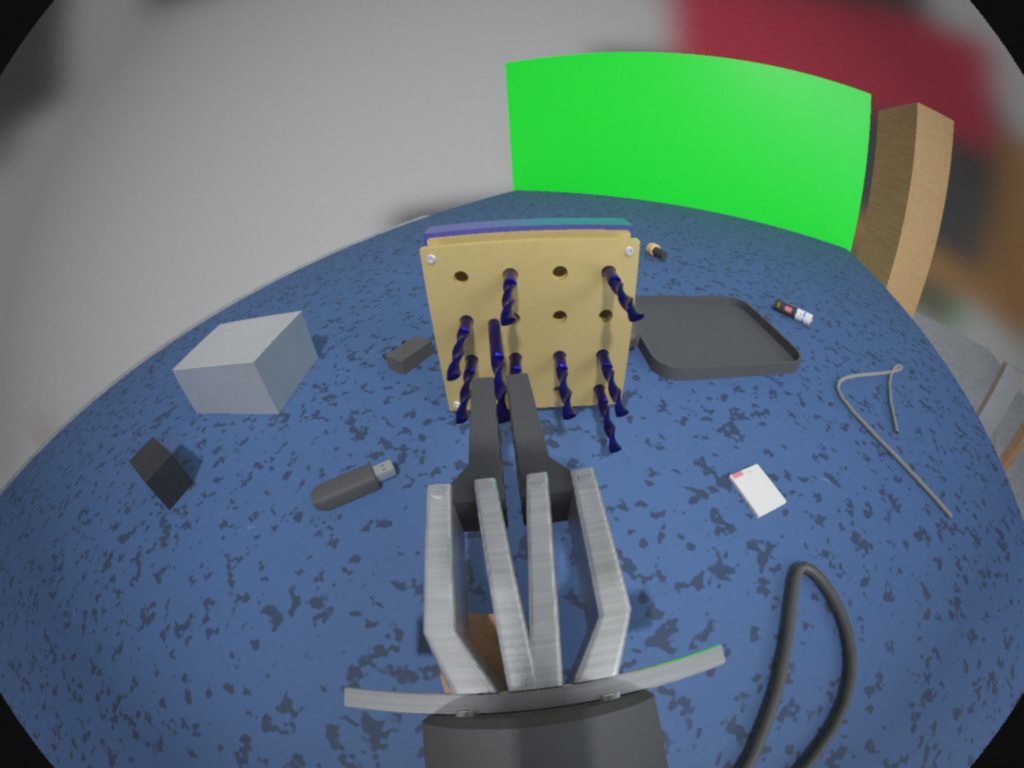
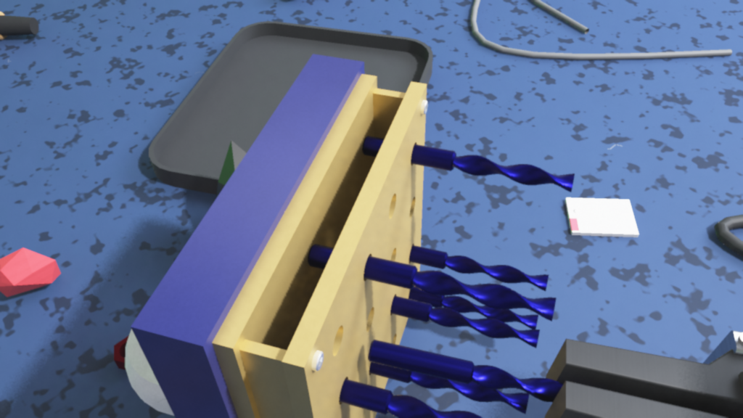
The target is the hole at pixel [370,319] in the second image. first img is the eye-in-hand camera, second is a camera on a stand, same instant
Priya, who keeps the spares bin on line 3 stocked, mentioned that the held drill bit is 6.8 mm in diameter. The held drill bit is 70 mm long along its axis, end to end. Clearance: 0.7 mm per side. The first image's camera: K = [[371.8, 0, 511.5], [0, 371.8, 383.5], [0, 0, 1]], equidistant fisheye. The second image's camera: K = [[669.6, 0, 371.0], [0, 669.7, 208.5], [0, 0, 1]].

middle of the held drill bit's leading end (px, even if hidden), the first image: (493, 322)
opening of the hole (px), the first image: (513, 319)
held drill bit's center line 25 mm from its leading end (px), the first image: (496, 351)
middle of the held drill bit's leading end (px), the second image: (369, 349)
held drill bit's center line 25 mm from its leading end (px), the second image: (451, 368)
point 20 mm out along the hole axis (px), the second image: (432, 334)
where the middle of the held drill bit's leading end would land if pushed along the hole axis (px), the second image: (360, 347)
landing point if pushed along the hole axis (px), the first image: (494, 320)

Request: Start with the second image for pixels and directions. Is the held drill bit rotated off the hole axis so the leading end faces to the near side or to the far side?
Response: near side

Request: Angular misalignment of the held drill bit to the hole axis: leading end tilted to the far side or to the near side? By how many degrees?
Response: near side, 8°

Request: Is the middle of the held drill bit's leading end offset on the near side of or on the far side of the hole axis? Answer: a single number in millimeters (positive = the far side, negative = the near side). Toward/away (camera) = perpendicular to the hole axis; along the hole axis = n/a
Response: -5.4

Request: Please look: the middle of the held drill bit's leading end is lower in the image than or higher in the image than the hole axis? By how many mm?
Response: lower, 8.9 mm

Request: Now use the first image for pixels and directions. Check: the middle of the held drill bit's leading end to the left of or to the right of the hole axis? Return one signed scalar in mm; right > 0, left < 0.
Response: -10.3

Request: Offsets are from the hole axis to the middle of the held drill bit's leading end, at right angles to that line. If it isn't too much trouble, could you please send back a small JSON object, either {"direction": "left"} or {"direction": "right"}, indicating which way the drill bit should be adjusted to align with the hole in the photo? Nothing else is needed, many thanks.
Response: {"direction": "right"}
